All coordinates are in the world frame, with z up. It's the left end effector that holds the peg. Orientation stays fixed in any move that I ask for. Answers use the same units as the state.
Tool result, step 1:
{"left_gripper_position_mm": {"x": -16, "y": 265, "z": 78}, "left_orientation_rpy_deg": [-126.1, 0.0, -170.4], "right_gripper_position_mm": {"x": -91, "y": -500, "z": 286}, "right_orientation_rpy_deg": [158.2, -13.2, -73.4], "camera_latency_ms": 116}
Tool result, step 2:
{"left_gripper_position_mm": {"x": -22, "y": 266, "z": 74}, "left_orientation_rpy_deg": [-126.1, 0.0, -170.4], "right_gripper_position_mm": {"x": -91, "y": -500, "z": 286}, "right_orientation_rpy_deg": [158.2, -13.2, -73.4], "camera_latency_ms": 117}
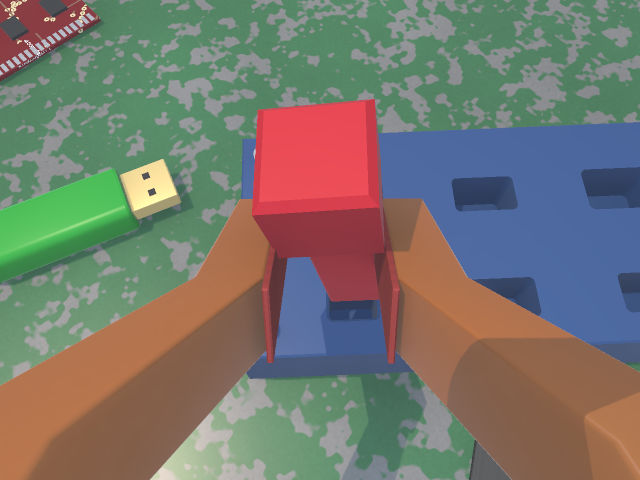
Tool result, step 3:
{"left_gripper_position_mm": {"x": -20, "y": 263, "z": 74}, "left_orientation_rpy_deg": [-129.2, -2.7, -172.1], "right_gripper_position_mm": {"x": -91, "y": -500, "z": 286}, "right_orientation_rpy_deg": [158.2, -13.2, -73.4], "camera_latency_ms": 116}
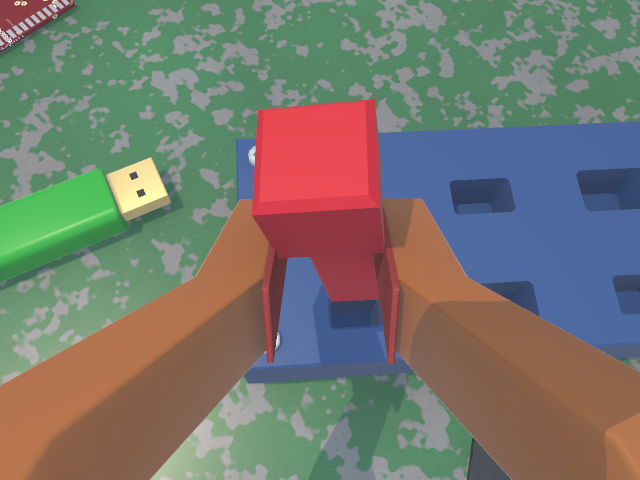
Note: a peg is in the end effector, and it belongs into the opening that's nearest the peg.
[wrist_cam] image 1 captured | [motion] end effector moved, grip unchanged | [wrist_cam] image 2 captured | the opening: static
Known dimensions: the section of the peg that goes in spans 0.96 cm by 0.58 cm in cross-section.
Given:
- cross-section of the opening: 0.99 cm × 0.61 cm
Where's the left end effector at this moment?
{"x": -20, "y": 263, "z": 74}
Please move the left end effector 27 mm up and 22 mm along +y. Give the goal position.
{"x": -20, "y": 285, "z": 101}
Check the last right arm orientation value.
[158.2, -13.2, -73.4]
